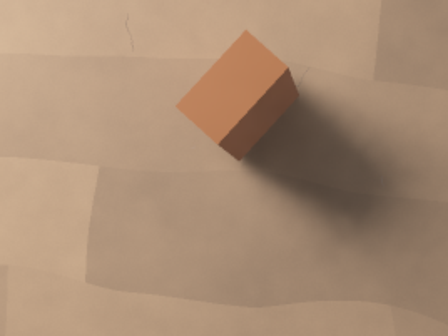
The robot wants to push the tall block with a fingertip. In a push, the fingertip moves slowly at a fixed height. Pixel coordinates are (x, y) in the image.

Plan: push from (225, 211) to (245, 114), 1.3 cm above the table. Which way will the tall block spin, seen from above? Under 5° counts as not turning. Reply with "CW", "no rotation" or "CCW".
no rotation
